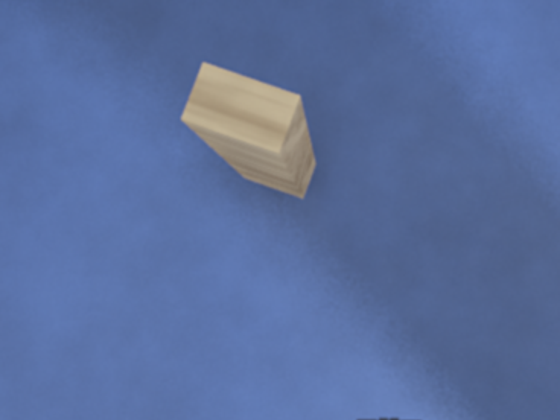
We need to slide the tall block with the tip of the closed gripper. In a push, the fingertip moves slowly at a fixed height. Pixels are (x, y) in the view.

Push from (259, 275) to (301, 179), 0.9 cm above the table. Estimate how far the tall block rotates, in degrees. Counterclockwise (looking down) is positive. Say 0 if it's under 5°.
44
